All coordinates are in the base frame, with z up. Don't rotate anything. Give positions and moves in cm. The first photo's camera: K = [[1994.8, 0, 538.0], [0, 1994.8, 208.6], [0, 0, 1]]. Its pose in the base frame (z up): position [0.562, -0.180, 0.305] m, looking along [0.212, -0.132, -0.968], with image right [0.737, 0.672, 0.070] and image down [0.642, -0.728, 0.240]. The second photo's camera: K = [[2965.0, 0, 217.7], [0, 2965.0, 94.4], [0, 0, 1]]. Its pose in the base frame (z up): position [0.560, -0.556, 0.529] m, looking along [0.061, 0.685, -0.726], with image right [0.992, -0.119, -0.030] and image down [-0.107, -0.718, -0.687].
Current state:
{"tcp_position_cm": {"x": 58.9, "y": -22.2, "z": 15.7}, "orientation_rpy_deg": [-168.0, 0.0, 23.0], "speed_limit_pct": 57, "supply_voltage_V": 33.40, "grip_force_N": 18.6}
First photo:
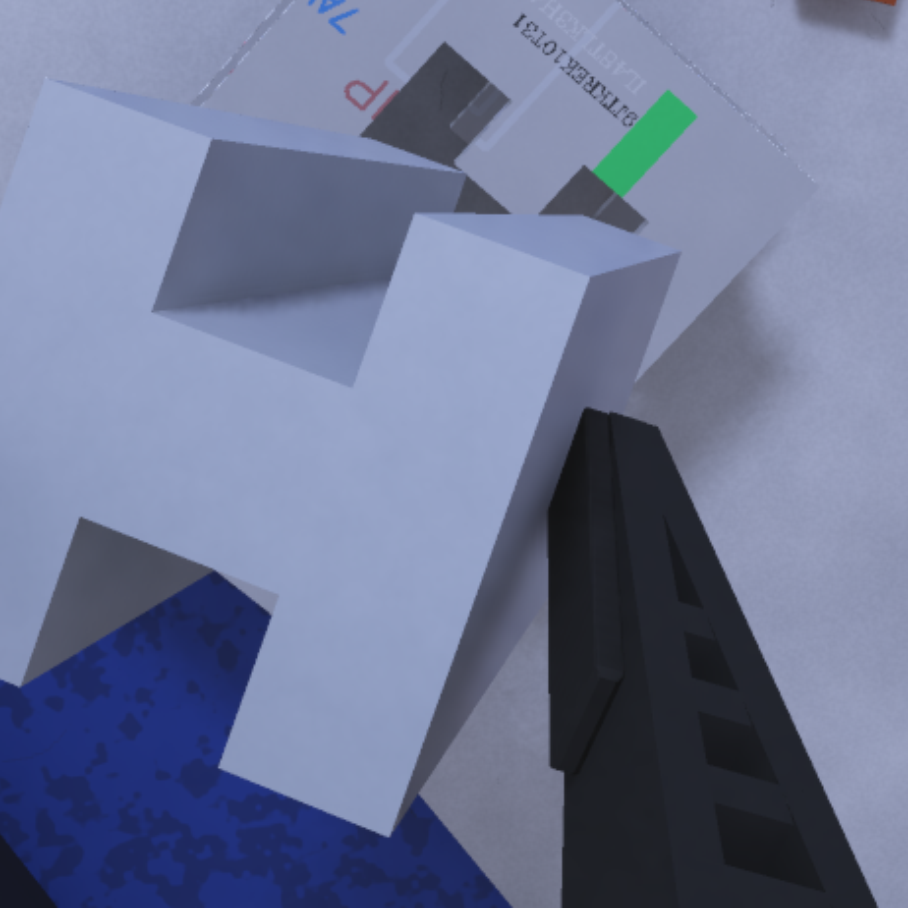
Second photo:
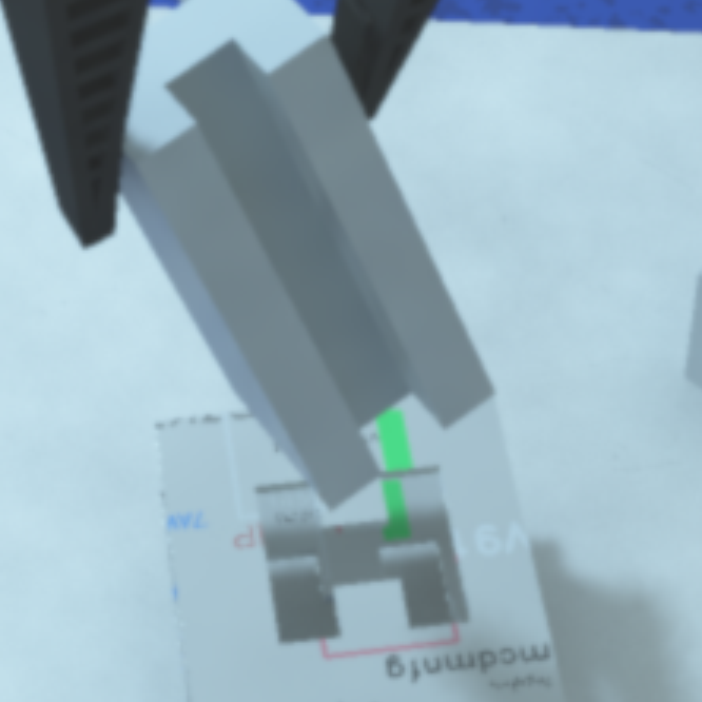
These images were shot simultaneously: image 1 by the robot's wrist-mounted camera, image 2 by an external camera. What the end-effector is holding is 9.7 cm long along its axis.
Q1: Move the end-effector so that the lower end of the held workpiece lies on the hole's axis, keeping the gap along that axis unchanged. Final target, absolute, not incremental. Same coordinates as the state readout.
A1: {"x": 58.9, "y": -22.2, "z": 15.7}
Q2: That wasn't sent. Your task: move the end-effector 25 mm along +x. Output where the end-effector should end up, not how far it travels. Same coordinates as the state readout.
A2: {"x": 61.4, "y": -22.2, "z": 15.7}
